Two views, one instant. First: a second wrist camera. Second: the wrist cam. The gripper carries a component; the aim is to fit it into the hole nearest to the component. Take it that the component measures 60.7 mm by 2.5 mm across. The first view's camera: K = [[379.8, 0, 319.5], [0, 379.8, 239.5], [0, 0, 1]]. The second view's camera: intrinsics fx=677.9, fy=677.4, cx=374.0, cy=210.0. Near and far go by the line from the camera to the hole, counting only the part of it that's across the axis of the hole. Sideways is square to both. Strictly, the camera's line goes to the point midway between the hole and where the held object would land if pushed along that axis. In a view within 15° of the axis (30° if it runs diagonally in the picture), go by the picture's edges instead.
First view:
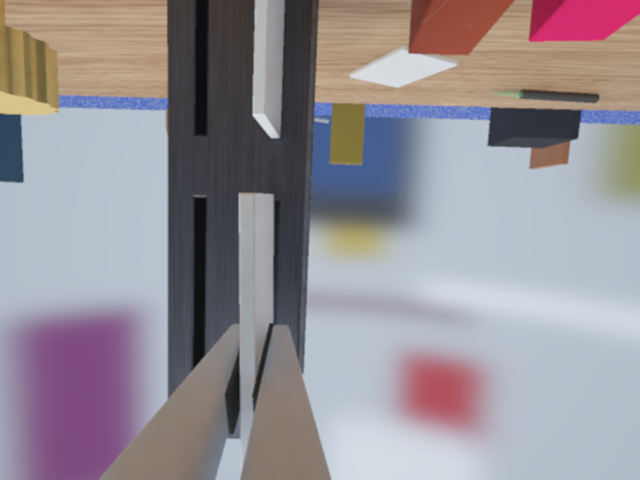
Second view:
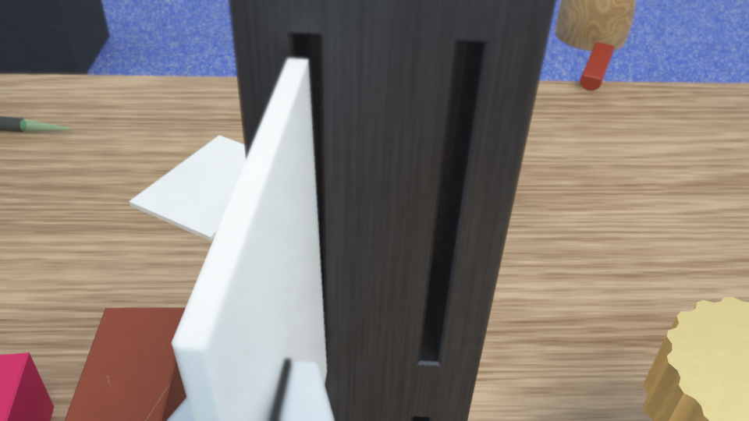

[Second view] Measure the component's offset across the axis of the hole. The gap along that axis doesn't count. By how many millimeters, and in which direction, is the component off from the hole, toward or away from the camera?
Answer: 2 mm away from the camera

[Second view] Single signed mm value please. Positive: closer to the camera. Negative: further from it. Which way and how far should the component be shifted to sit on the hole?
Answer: 2

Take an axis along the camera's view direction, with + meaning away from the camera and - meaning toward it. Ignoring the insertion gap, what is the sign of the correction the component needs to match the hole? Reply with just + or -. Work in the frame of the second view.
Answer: -

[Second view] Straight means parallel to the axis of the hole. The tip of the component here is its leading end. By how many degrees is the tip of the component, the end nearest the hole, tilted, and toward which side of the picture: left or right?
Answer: 3° to the right

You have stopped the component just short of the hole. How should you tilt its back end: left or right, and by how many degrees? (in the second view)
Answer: Right, 3°

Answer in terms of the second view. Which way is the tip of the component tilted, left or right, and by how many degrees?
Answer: Right, 3 degrees

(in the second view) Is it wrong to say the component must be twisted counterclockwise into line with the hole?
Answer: Yes
